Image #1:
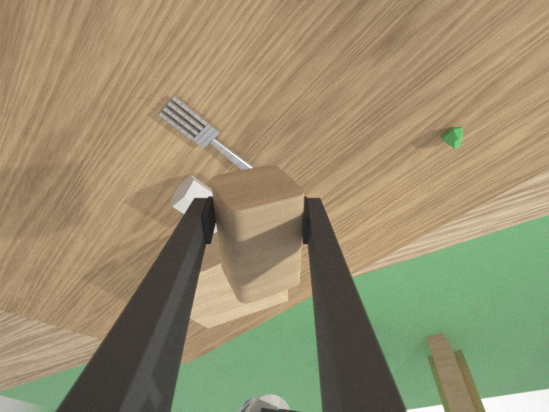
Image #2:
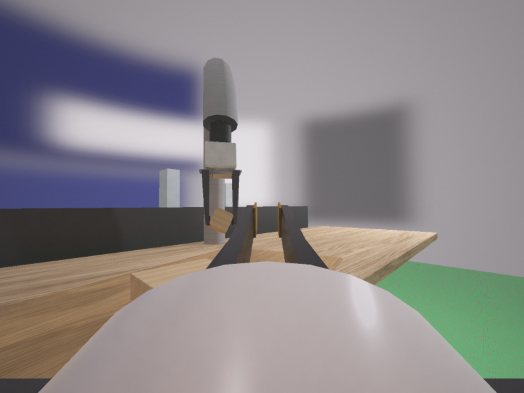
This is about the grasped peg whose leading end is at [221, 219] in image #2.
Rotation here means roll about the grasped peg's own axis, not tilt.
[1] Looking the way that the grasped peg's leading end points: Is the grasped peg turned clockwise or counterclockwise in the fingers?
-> counterclockwise
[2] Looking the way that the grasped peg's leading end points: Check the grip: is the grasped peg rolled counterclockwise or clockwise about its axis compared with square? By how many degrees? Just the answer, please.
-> counterclockwise, 26 degrees
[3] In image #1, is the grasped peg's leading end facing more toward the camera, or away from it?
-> away
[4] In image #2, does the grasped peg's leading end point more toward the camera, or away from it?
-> toward
